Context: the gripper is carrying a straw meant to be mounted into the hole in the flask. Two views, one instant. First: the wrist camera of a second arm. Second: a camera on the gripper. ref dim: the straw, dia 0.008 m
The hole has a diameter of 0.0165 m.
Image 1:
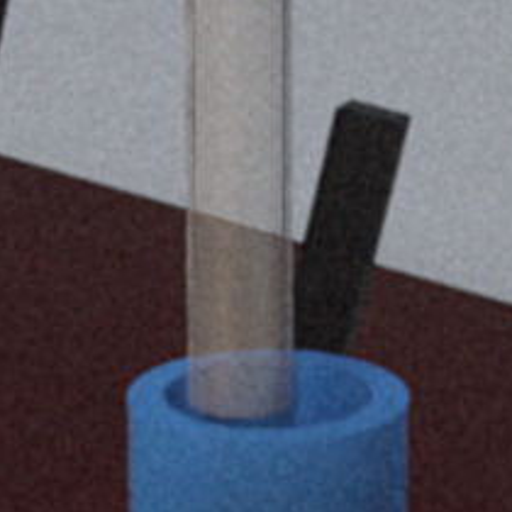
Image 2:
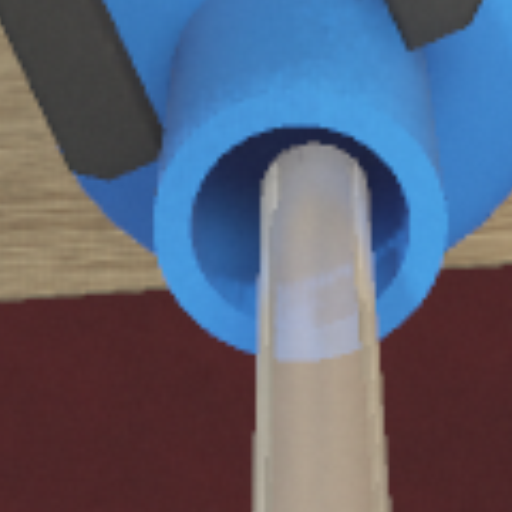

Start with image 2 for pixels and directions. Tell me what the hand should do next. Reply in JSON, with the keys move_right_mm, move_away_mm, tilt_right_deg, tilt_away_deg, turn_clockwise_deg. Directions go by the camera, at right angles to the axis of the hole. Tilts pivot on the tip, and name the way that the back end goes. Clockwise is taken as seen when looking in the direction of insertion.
{"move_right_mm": -1.1, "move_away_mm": 2.9, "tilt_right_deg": 0, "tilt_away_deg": 0, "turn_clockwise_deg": 0}
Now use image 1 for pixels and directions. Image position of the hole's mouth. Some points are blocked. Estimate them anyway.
(268, 392)
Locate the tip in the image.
(240, 399)
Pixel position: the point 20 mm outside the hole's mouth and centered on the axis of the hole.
(268, 143)
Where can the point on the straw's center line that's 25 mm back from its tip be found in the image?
(239, 80)
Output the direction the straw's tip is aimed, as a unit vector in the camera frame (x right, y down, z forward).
[0.00, 0.99, 0.16]
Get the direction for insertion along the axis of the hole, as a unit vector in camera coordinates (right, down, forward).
[0.00, 0.99, 0.16]
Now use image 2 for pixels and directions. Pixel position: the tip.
(314, 193)
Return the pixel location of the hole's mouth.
(300, 227)
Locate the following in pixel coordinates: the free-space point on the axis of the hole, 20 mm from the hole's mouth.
(301, 346)
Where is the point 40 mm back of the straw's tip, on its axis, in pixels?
(320, 451)
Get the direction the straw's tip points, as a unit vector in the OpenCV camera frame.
[-0.02, -0.32, 0.95]
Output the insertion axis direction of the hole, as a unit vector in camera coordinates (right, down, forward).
[-0.02, -0.32, 0.95]
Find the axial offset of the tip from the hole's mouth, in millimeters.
0 mm
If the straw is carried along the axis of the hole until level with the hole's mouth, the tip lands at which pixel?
(314, 192)
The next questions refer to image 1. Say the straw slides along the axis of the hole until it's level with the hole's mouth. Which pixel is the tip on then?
(240, 401)
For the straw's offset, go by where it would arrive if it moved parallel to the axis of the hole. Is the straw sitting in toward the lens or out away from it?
in
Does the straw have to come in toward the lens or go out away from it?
out
